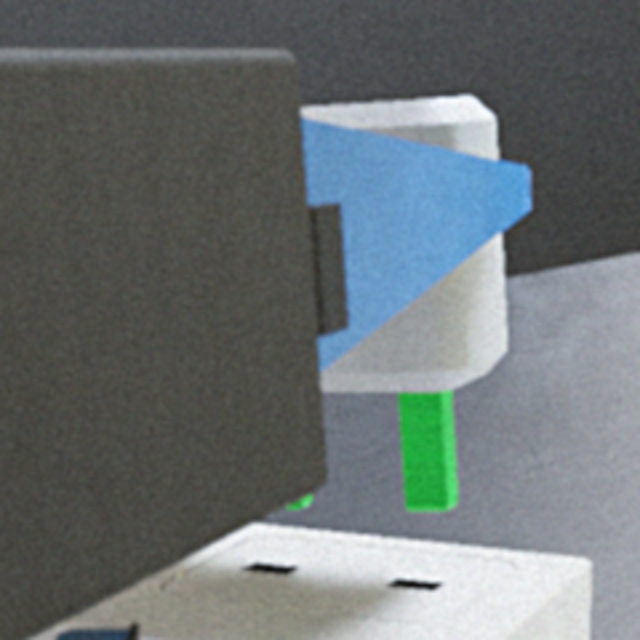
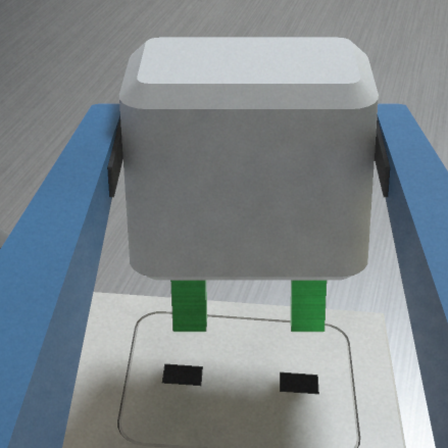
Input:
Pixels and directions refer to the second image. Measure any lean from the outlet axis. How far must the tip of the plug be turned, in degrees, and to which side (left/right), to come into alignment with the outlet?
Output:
5 degrees, left

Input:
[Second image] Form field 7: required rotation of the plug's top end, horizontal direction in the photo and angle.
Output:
Right, 5°

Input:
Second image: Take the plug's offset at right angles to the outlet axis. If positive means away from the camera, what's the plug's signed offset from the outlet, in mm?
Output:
+4.2 mm
